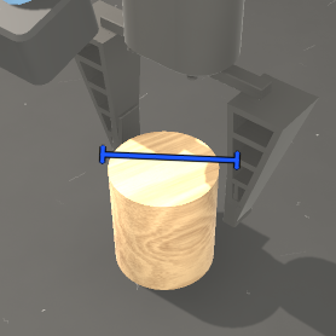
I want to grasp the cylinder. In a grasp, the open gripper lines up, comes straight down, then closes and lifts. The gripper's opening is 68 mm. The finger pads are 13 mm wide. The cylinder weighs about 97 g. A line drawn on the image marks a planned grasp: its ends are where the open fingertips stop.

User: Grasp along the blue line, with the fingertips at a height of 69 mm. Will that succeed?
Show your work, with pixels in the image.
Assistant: Open fingertips: (102, 154) and (237, 160)
Way in: clear.
Between the pads: nothing. They close 4 mm short of it.
Answer: No.
